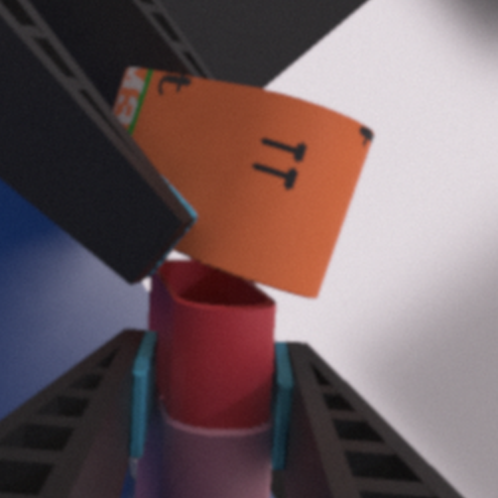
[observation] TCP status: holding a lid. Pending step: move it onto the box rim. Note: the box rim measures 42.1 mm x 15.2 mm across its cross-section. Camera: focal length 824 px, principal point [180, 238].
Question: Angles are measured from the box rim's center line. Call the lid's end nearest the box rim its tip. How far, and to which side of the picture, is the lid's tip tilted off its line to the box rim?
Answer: 16° to the left
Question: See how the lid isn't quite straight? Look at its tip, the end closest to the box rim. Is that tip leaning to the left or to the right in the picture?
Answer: Left
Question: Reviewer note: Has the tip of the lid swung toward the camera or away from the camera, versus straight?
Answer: The tip has swung 6° toward the camera.
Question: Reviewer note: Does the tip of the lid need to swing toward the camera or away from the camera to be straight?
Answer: The tip needs to swing 6° away from the camera.
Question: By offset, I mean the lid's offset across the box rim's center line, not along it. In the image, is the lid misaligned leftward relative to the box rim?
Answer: Yes
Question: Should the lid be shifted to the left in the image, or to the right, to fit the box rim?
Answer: It should be shifted to the right.
